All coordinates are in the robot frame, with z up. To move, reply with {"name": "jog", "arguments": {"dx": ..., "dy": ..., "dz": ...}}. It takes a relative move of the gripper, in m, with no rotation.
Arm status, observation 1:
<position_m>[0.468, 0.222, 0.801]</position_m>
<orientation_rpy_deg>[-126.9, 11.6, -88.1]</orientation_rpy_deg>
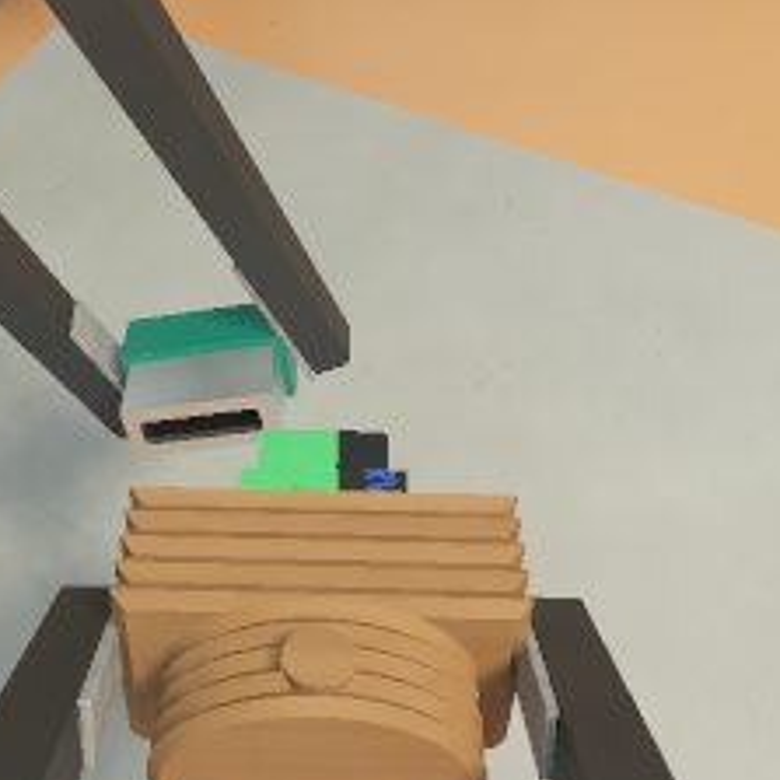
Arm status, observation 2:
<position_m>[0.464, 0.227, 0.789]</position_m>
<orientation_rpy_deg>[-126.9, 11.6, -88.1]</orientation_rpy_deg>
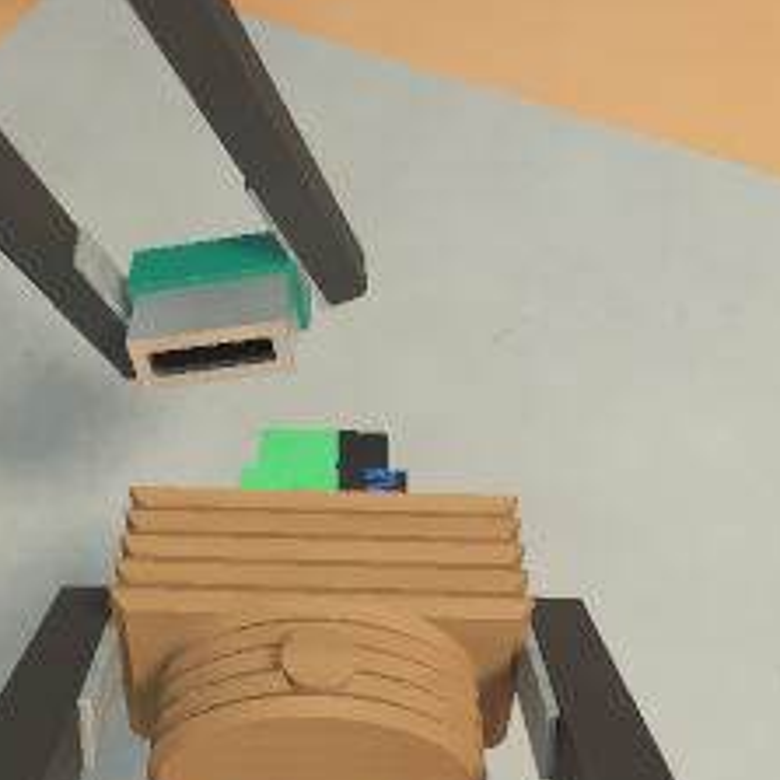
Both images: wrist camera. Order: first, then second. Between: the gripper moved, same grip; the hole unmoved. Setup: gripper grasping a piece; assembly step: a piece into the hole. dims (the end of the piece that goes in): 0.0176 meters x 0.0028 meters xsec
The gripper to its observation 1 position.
{"name": "jog", "arguments": {"dx": 0.004, "dy": -0.005, "dz": 0.012}}
